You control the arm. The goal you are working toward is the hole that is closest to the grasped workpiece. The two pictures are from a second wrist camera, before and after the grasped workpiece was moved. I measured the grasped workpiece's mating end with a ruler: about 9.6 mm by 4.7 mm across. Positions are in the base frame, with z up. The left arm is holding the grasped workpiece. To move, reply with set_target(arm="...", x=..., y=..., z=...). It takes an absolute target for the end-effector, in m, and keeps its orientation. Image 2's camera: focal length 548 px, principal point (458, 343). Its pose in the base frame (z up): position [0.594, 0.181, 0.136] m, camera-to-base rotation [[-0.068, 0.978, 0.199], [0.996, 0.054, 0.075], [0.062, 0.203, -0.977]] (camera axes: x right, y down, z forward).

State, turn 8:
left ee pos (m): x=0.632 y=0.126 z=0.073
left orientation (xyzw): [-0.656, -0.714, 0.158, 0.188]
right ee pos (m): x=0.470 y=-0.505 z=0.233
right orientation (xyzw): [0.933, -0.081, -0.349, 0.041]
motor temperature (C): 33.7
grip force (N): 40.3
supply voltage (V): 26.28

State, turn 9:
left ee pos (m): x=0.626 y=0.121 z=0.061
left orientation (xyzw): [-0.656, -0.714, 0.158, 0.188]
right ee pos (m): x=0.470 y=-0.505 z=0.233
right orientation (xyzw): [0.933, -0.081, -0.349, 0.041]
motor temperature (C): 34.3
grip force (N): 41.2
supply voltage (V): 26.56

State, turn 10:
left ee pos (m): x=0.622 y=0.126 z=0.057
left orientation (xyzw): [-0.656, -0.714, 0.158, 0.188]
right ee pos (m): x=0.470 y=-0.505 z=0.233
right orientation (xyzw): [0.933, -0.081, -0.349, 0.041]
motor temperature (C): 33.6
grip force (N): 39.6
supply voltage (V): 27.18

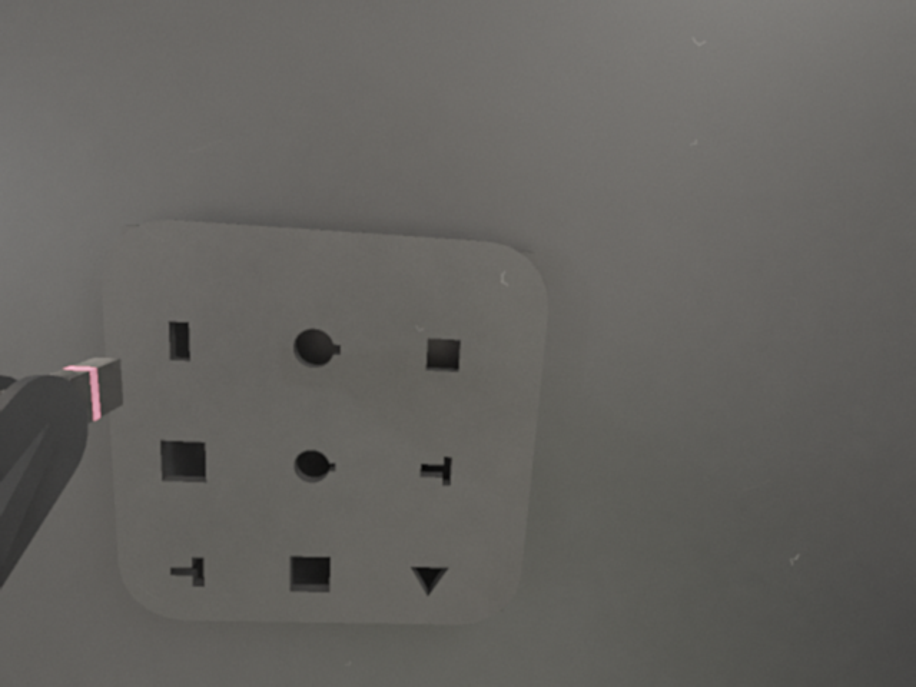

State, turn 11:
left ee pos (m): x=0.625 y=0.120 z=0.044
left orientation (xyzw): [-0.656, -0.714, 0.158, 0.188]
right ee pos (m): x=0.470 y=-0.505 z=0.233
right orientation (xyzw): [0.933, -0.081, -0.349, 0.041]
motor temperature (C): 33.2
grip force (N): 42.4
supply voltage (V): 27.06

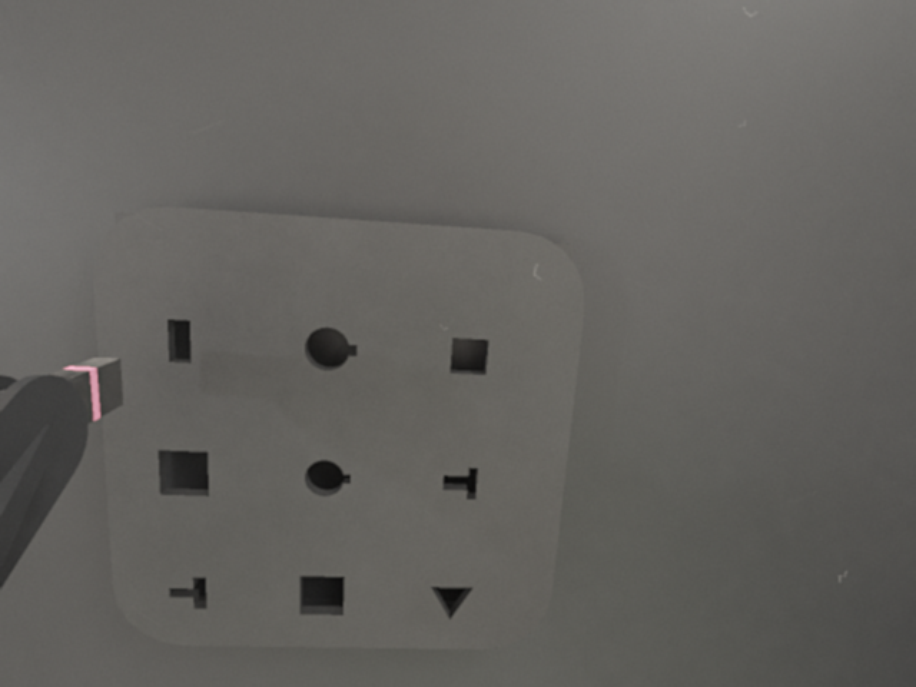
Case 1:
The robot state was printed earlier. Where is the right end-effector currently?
x=0.470 y=-0.505 z=0.233

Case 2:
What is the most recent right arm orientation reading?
[0.933, -0.081, -0.349, 0.041]
